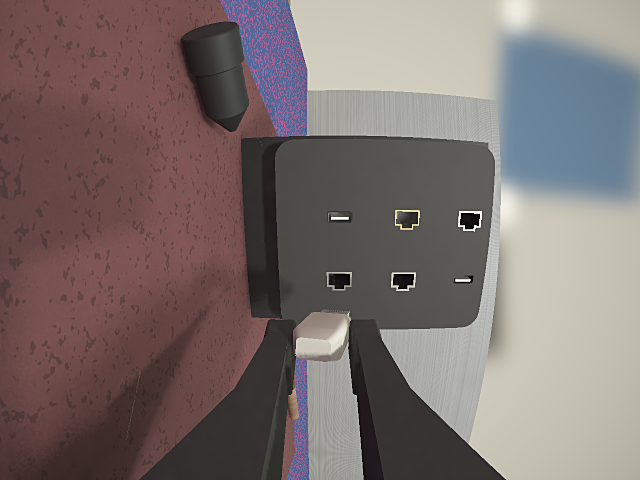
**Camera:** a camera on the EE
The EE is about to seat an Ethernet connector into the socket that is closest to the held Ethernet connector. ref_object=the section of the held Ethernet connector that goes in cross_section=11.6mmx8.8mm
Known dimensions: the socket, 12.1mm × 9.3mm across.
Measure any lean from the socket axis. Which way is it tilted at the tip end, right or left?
right

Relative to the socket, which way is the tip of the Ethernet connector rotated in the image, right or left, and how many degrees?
Right, 9 degrees

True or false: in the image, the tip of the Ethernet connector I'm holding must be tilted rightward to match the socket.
False

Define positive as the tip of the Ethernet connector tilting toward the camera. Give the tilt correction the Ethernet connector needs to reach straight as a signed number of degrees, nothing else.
13
